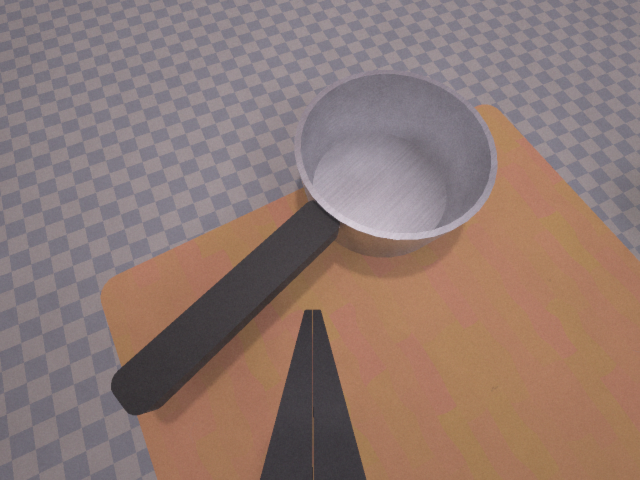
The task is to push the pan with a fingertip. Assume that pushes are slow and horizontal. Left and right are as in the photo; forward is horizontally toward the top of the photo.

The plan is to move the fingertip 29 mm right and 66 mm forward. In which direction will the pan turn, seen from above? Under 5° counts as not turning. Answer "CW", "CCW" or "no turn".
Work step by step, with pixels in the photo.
The push goes from (312, 314) to (366, 193).
In the photo, it goes mostly up.
The center of mass is at (373, 185). Projected to the push's height, it's at (379, 166).
The push's line passes through the center of mass.
Pushing up, through the center of mass, slides it with almost no turn.
Answer: no turn
